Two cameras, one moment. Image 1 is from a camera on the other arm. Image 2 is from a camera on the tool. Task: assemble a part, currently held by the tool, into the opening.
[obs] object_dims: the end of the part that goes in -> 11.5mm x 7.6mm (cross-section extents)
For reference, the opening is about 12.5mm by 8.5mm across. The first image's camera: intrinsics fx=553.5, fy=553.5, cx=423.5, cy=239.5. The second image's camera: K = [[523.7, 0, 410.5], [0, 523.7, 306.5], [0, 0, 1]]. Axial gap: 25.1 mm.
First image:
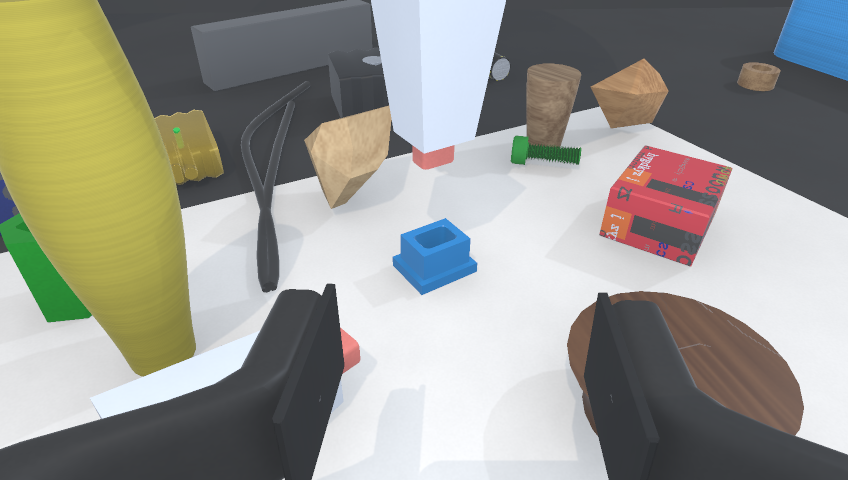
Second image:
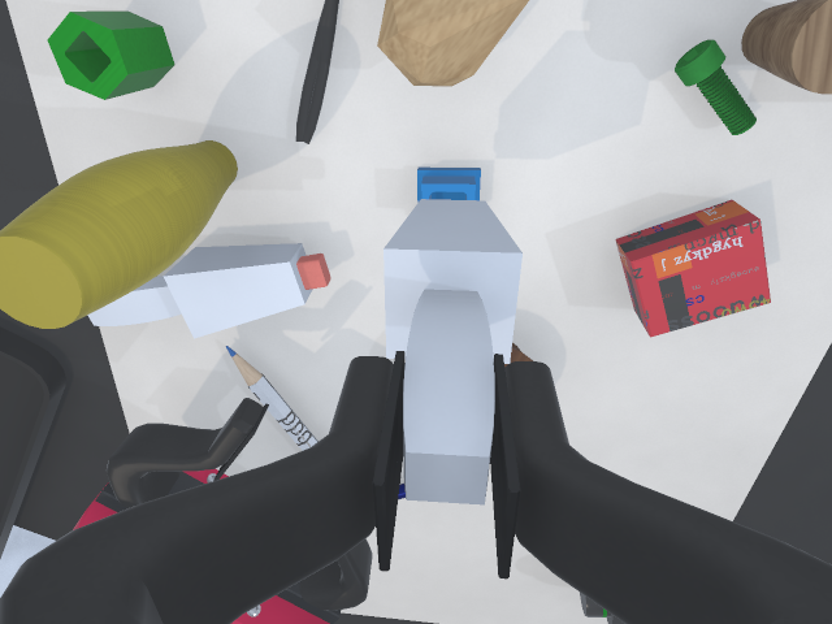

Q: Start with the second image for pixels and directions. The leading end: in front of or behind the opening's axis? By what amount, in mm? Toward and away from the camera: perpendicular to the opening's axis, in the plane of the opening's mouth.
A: In front, 4.2 mm
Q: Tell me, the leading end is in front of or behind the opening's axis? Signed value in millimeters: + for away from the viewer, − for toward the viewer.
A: -4.2
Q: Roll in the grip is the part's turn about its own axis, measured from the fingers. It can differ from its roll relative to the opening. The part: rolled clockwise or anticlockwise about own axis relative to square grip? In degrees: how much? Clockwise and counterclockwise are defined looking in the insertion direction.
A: Clockwise, 1°
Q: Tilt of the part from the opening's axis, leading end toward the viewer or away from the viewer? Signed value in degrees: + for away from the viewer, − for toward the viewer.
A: 0
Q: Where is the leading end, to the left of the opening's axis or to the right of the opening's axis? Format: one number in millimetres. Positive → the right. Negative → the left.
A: 1.4
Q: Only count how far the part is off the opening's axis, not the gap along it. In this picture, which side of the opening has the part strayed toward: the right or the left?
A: It has strayed toward the right.
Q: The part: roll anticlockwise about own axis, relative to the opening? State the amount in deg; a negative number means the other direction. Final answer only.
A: -1
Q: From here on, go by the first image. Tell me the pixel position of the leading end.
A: [433, 161]
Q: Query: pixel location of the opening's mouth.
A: [435, 236]
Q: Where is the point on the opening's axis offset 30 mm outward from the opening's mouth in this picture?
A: [437, 153]
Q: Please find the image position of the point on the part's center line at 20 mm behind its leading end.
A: [434, 98]
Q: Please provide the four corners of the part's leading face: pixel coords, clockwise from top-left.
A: [411, 160], [441, 152], [454, 161], [424, 170]
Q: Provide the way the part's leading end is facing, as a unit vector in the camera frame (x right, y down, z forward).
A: [-0.01, 0.81, 0.58]
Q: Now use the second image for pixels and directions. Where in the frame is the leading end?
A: [451, 218]
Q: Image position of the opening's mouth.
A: [448, 204]
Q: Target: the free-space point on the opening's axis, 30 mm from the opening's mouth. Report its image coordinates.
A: [446, 238]
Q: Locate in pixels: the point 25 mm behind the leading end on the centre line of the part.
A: [451, 252]
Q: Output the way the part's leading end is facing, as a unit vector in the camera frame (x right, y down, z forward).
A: [0.08, -0.49, 0.87]
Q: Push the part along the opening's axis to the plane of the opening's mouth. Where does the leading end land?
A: [452, 192]
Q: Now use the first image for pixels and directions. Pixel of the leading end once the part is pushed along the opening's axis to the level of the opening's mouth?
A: [431, 228]
